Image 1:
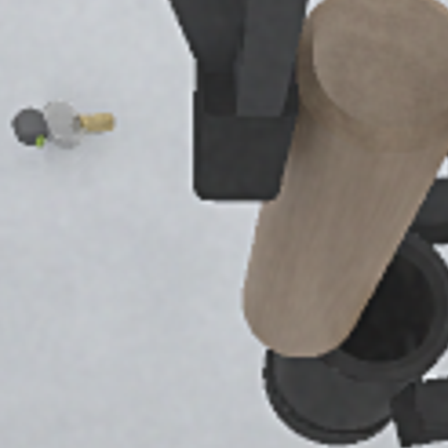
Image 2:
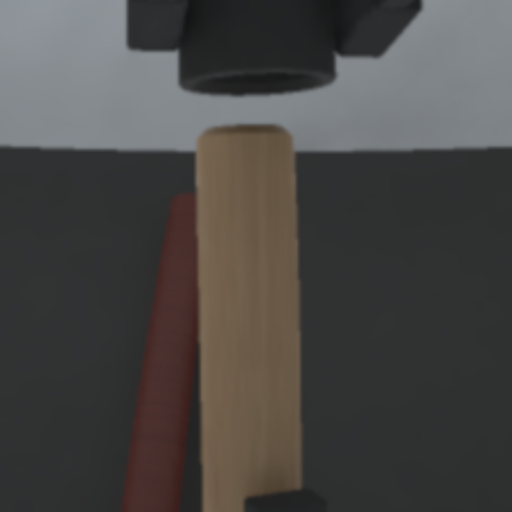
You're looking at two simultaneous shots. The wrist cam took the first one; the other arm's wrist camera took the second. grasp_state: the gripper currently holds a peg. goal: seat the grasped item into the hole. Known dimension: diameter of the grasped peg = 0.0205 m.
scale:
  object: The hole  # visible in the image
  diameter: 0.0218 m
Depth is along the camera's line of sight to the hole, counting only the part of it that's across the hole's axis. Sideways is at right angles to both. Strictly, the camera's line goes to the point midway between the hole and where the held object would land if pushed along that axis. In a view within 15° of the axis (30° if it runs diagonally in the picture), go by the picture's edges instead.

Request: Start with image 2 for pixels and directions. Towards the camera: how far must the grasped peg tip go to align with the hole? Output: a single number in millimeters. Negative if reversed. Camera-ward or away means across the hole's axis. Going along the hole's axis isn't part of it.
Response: 15.1
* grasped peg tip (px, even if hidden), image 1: (299, 303)
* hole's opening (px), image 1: (379, 302)
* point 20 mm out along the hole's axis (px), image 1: (398, 269)
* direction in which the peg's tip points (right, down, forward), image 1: [-0.04, 0.43, 0.90]
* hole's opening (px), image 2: (257, 84)
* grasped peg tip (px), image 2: (244, 128)
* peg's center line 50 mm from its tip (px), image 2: (250, 365)
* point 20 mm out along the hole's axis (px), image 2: (261, 189)
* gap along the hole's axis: 6.7 mm
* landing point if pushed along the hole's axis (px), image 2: (243, 96)
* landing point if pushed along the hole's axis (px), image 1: (295, 313)

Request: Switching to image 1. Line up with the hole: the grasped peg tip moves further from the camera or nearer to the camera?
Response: further

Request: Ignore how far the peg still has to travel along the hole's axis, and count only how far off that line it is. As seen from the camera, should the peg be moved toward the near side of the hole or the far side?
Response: far
